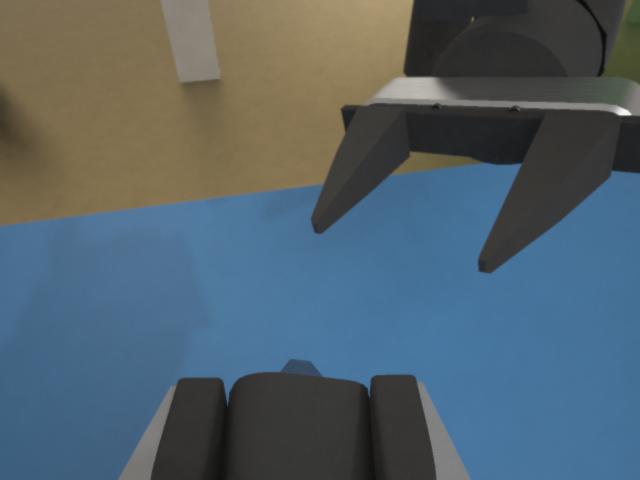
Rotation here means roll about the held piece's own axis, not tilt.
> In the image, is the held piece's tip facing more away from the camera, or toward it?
Away

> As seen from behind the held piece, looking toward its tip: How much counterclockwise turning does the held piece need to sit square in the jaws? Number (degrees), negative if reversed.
+19

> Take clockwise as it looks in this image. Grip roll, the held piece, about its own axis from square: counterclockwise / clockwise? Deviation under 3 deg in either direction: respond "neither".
Clockwise
